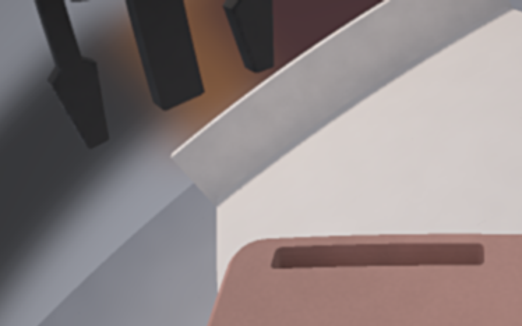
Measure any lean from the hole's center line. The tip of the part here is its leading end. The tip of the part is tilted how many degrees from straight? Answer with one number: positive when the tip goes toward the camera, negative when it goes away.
+2°

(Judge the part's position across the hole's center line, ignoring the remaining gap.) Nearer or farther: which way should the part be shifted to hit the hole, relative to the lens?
Nearer

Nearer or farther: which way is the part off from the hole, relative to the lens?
Farther

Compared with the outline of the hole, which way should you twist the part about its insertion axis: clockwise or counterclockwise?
Twist it clockwise.

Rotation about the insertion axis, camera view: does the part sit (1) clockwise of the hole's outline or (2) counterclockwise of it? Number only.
2

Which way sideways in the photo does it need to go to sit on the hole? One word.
right
